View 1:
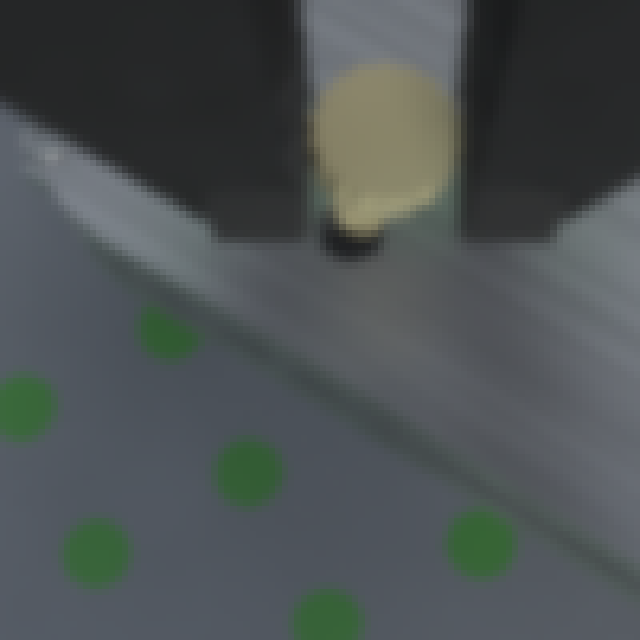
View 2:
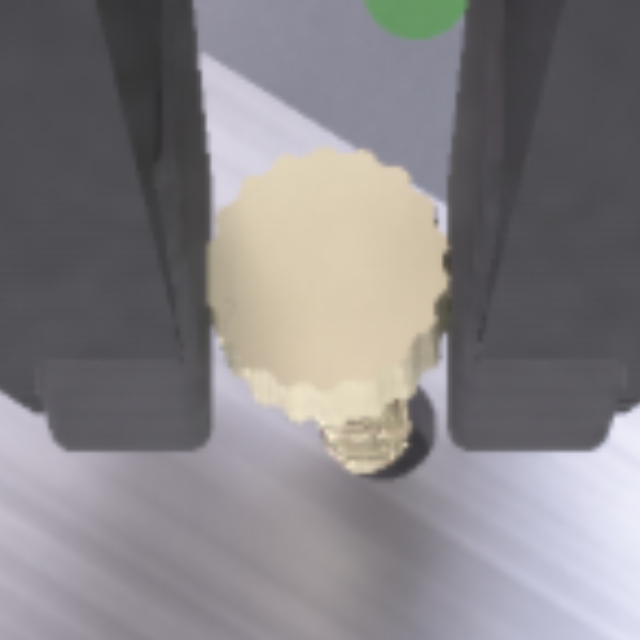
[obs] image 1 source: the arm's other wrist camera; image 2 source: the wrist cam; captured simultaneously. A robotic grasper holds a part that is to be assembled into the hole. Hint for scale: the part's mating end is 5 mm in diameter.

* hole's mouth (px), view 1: [351, 229]
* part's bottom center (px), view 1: [361, 208]
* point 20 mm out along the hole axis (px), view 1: [346, 151]
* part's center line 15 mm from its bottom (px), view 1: [378, 155]
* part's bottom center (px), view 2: [366, 430]
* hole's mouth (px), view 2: [382, 425]
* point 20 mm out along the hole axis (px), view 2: [390, 288]
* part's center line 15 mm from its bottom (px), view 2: [338, 320]
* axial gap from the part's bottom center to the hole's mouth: 3 mm
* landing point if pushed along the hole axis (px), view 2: [365, 446]
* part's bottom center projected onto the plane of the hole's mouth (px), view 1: [361, 217]
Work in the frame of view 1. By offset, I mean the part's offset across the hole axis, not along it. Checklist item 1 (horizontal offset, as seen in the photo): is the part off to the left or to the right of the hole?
Right
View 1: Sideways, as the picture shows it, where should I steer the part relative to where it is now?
Further left
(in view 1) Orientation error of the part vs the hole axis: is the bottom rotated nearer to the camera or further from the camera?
further
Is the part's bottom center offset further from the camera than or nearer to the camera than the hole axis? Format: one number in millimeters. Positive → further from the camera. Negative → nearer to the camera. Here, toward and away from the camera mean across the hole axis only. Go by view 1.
1
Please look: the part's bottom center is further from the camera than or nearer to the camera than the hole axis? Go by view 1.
further
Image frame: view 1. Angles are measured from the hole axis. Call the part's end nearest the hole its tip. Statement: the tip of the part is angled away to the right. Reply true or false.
false
